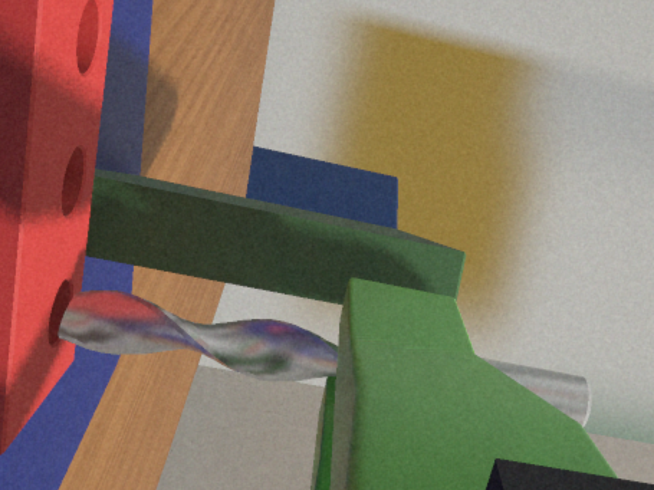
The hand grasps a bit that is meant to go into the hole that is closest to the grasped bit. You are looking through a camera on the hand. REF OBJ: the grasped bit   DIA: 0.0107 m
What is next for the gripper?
It's lined up and straight, so slide it straight in.
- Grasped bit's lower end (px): (69, 314)
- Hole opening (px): (61, 312)
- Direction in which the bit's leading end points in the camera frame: [-0.97, -0.19, -0.16]
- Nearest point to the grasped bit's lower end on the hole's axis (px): (69, 313)
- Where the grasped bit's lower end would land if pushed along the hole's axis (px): (60, 312)
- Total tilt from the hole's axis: 0°
